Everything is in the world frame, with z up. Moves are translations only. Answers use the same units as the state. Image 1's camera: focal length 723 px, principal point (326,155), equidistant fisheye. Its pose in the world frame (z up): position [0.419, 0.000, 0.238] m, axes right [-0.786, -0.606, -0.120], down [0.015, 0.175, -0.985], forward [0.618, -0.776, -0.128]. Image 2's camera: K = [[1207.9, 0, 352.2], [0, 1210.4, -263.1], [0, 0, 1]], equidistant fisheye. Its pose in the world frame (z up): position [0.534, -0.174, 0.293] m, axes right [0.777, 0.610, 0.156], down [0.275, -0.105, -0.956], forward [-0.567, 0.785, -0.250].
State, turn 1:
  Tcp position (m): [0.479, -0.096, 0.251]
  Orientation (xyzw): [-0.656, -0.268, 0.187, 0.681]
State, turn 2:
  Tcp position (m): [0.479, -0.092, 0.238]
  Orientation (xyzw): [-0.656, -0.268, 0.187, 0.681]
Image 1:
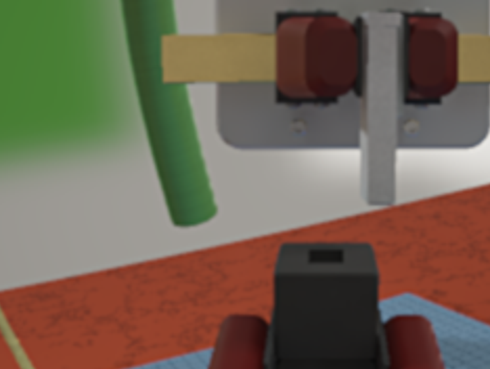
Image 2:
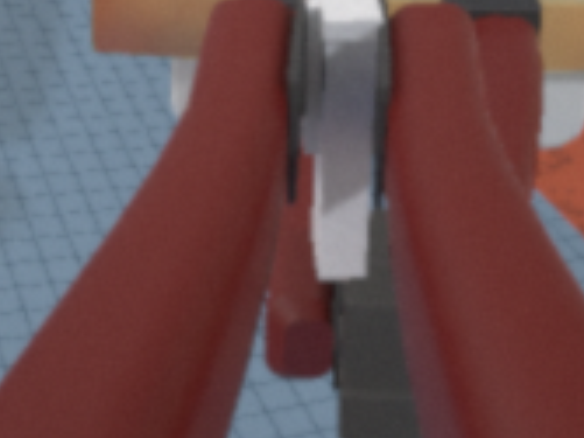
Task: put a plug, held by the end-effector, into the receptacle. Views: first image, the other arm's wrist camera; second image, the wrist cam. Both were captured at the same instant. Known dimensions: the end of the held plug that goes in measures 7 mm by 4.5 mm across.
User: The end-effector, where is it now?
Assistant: [0.479, -0.092, 0.238]
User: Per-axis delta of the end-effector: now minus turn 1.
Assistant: [0.000, 0.004, -0.013]
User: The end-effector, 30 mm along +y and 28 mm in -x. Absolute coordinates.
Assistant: [0.451, -0.062, 0.238]
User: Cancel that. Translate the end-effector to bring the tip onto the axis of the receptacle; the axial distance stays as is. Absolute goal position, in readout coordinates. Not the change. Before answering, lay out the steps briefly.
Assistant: Now at [0.479, -0.092, 0.238]
Move by [0.001, 0.012, 0.001]
x: 0.479 + 0.001 = 0.480
y: -0.092 + 0.012 = -0.080
z: 0.238 + 0.001 = 0.239
Answer: [0.480, -0.080, 0.239]
